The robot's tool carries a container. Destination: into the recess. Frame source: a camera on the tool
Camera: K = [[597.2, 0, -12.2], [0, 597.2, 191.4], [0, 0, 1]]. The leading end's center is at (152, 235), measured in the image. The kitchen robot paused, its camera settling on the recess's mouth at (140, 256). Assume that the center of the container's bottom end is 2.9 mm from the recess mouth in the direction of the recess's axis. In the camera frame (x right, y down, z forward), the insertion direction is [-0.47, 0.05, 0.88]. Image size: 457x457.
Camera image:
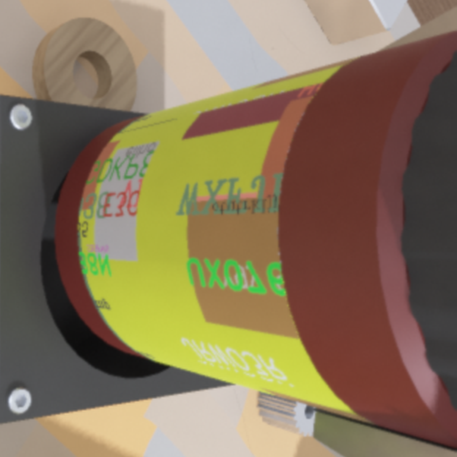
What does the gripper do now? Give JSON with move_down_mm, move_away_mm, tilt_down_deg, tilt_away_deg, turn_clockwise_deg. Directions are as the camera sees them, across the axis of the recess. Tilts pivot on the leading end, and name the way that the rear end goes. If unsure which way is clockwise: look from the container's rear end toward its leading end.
{"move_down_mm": 5.9, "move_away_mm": -1.4, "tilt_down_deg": 0, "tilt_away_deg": 4, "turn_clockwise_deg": 0}
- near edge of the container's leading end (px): (57, 230)
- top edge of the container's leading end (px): (153, 126)
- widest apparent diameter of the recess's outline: 241 px
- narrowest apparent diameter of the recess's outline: 182 px
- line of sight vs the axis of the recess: 42°
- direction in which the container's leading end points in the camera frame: [-0.42, 0.06, 0.91]
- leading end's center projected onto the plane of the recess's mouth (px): (145, 235)
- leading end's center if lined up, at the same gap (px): (148, 256)
